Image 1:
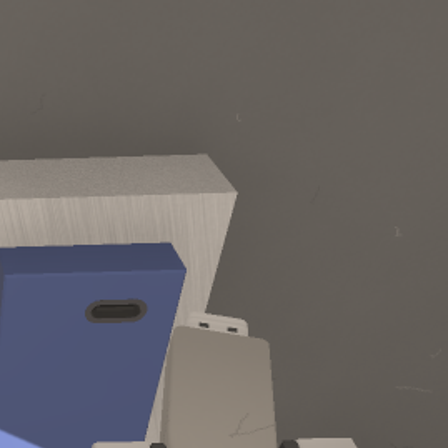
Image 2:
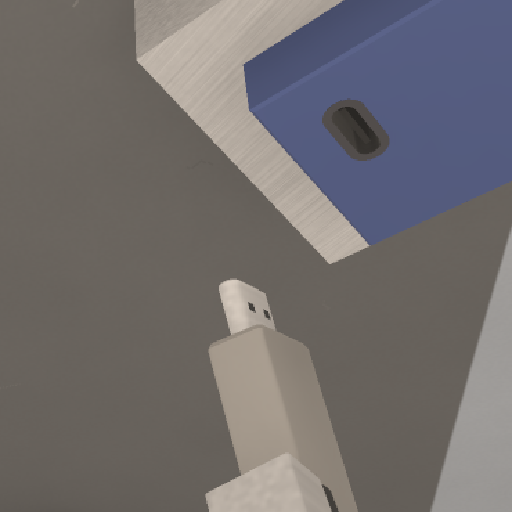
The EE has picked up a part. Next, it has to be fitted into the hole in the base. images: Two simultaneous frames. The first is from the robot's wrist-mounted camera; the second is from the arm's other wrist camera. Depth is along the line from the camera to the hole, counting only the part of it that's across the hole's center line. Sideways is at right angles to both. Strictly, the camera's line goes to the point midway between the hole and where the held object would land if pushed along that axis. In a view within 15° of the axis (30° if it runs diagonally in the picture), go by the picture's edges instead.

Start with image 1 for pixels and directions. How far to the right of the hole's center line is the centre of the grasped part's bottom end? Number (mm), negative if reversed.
12
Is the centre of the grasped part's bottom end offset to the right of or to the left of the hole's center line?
Right
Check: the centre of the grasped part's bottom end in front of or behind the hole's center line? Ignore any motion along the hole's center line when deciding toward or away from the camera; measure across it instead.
In front
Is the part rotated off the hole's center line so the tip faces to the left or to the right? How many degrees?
16.3 degrees right
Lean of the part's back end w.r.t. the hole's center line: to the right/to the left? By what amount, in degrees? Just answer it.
16.3 degrees left
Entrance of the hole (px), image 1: (116, 311)
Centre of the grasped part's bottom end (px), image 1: (215, 321)
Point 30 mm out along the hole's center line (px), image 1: (169, 430)
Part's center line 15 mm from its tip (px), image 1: (215, 386)
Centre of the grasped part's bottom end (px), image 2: (241, 289)
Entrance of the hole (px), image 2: (356, 130)
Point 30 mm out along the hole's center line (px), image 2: (399, 321)
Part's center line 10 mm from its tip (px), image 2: (264, 369)
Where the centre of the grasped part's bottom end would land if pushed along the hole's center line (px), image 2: (227, 157)
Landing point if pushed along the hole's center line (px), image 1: (168, 242)
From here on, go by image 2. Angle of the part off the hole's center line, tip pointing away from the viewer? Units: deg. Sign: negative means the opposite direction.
-18.0
